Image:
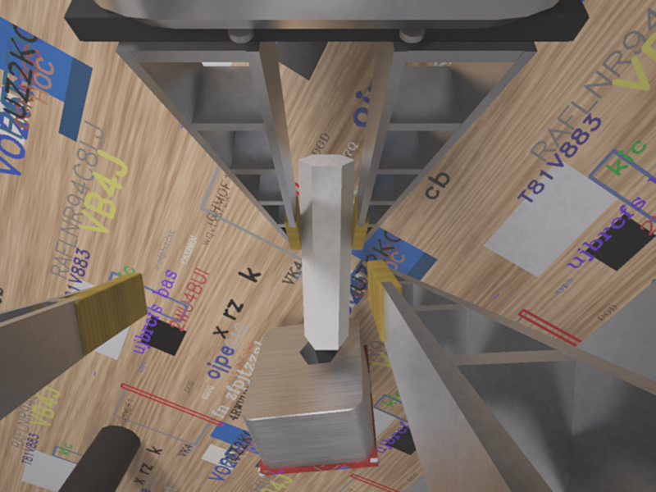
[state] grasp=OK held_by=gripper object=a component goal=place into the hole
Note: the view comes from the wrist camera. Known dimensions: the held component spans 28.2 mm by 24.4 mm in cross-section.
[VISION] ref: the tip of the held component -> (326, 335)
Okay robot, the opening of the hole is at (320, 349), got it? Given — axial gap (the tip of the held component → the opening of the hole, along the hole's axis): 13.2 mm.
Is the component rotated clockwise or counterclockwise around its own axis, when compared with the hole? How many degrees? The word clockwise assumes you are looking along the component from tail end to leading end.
2° counterclockwise

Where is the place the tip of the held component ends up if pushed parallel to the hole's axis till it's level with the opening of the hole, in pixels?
(330, 351)

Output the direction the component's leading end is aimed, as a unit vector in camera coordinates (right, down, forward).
[0.00, 0.89, 0.45]

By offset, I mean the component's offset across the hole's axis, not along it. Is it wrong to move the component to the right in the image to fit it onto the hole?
Yes

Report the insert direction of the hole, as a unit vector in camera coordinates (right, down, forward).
[0.20, 0.88, 0.42]

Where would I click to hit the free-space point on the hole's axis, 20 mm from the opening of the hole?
(313, 326)

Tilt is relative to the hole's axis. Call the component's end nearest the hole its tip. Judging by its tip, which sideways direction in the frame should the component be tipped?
Right

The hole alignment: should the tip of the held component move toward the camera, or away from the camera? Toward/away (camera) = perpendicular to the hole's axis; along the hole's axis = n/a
Away

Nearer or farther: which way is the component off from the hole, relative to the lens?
Nearer

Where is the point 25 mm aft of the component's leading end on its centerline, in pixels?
(326, 304)

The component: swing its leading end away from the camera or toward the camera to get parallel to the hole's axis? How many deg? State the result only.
4° toward

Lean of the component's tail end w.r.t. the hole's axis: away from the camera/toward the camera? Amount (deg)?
4° toward

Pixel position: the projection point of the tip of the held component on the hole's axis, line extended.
(316, 334)
